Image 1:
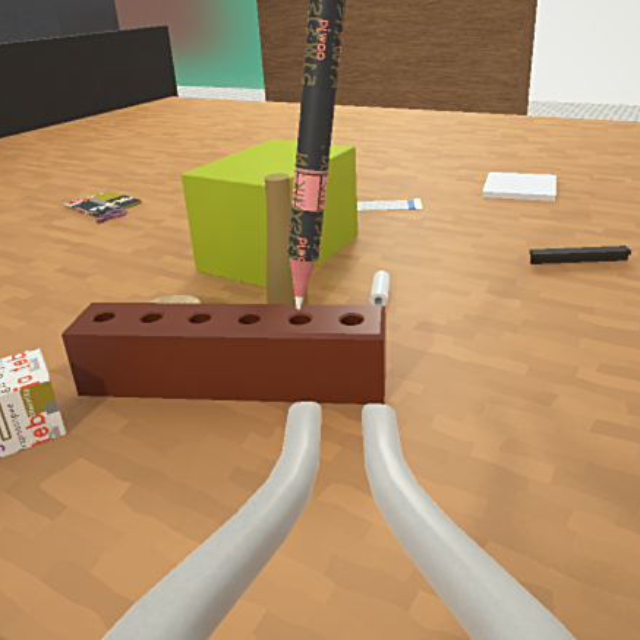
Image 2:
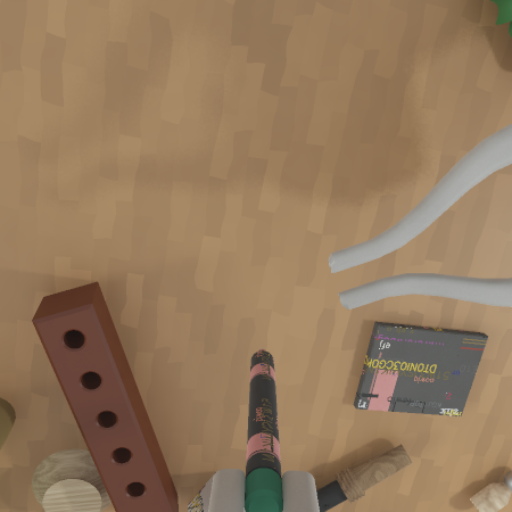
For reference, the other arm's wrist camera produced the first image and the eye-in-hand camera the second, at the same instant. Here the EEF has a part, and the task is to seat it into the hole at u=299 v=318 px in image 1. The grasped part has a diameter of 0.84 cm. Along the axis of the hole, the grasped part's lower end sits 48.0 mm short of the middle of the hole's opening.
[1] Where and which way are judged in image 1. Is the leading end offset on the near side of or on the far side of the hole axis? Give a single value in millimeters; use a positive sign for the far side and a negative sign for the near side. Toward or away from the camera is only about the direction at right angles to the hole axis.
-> -79.1
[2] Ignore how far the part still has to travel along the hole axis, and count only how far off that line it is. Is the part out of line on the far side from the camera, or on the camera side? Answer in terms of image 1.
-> On the camera side, 79.1 mm.
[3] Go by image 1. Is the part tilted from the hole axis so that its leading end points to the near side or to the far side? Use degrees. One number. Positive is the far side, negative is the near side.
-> -6.6
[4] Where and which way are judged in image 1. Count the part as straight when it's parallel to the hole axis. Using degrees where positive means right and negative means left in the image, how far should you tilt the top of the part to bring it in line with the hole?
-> -9.3°
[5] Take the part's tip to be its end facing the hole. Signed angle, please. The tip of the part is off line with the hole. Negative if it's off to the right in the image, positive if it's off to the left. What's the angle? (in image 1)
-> 9.3°
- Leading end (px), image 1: (298, 308)
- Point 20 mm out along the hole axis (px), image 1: (296, 276)
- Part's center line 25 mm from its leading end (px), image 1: (306, 219)
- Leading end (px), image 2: (262, 348)
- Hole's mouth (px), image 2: (91, 381)
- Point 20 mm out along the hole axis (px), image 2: (86, 402)
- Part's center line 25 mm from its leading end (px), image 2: (262, 371)
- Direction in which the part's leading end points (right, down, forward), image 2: [0.02, -0.30, 0.95]
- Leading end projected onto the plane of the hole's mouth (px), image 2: (244, 306)
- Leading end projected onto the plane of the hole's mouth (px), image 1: (309, 446)
